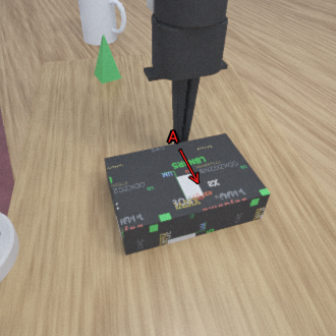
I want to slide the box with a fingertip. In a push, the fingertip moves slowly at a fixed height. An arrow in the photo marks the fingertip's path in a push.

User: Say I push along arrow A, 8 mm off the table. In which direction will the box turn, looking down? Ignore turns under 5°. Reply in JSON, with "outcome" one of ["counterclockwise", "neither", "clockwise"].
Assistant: {"outcome": "clockwise"}
